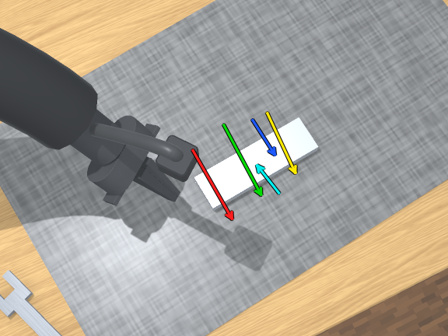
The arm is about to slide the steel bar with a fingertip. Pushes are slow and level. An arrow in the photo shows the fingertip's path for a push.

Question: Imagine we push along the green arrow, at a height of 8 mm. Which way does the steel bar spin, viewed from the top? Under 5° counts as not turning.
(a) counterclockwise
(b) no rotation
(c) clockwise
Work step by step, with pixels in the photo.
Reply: The push goes from [223, 124] to [261, 194].
In the photo, it goes mostly down.
The center of mass is at [256, 163].
The push's line passes left of the center of mass.
Pushing down, left of the center of mass, turns it counterclockwise.
Answer: a
